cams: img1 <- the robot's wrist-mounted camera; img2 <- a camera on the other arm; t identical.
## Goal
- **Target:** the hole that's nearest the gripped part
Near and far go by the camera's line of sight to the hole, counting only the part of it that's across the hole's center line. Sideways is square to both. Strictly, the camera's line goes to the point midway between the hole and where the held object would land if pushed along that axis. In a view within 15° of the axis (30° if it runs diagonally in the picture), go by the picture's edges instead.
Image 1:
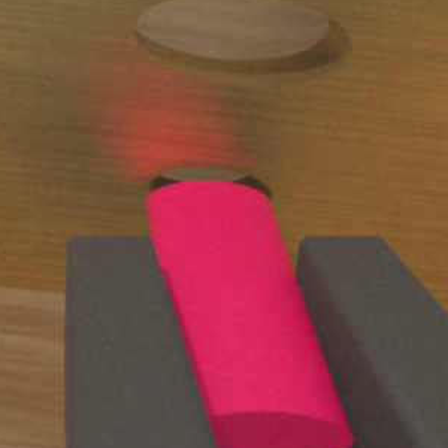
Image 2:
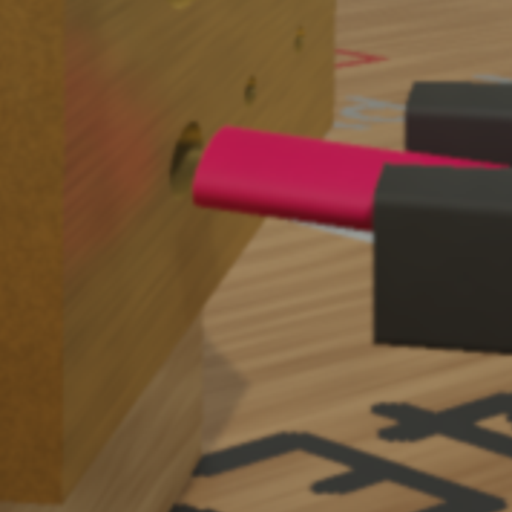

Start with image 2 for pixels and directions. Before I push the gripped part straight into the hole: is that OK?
No. Tilt the gripped part's back end 6° toward the top of the picture, pivoting on its tip. Twist it 7° clockwise, as seen from its back end. Move the gripped part 0.6 mm away from the viewer. Then guide it straight in.
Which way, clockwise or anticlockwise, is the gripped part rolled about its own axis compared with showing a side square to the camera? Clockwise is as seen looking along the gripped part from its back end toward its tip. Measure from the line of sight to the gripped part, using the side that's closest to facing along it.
anticlockwise
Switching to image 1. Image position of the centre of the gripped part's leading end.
[207, 202]
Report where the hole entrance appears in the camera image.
[211, 192]
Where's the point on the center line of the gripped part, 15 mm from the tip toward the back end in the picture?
[235, 312]
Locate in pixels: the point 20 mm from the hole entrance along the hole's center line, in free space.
[271, 320]
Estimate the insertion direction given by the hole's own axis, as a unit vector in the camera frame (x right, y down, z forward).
[0.00, -0.34, 0.94]
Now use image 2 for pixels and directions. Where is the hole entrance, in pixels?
[186, 159]
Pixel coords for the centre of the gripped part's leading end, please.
[212, 165]
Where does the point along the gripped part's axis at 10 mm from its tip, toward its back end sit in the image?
[367, 188]
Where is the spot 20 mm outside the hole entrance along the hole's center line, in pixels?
[500, 173]
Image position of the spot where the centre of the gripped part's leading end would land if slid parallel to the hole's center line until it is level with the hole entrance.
[184, 164]
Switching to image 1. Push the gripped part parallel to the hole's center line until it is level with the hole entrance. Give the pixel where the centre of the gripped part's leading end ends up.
[203, 193]
